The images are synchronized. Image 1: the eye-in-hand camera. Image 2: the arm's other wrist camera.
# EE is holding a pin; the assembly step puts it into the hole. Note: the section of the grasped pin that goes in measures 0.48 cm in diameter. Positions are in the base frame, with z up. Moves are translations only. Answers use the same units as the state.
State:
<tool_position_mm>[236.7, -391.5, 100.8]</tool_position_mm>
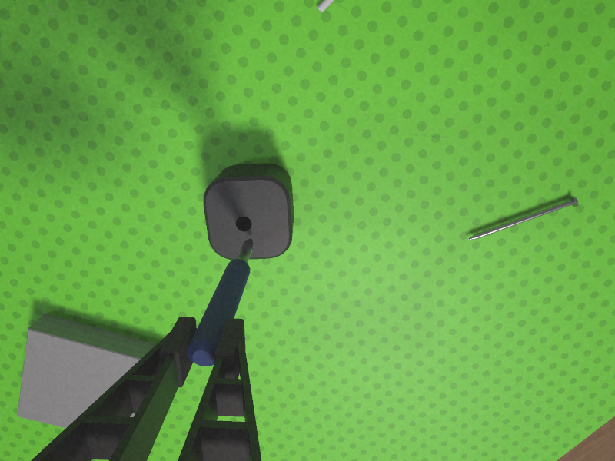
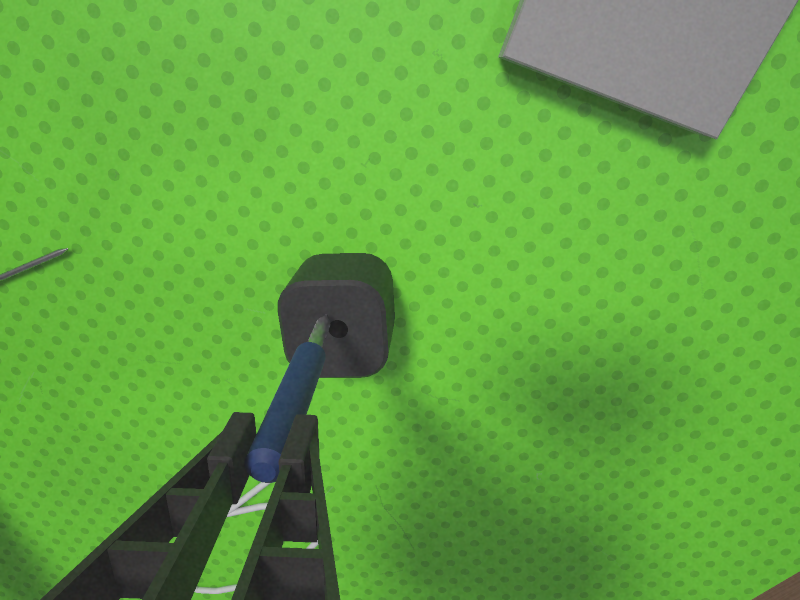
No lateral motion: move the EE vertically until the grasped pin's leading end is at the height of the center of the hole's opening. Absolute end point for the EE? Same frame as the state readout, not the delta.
[236.7, -391.5, 98.7]

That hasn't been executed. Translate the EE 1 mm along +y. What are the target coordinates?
[236.7, -390.5, 100.8]
